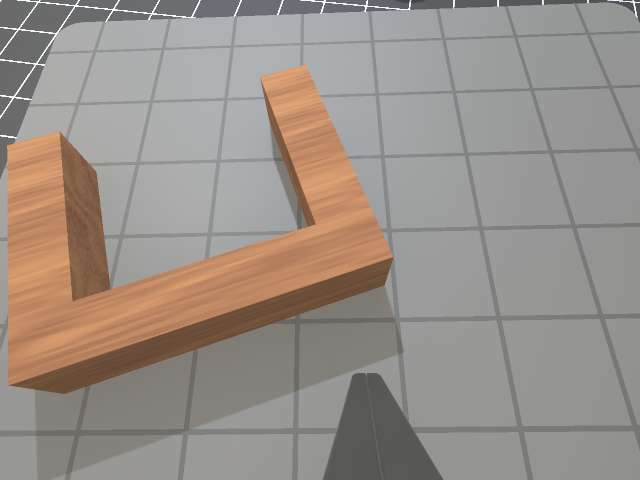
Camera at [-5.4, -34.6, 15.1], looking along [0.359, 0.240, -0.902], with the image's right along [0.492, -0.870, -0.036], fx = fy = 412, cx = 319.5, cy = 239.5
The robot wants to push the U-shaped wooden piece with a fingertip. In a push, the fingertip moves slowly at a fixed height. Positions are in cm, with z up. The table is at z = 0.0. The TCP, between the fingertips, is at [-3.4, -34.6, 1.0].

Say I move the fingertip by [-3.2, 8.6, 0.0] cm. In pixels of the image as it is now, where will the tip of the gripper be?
[103, 336]

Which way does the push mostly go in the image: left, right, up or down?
left

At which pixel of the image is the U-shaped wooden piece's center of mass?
[201, 239]

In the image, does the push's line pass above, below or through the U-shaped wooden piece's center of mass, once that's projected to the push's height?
Below it

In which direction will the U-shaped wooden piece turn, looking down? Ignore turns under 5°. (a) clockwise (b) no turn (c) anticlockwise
a
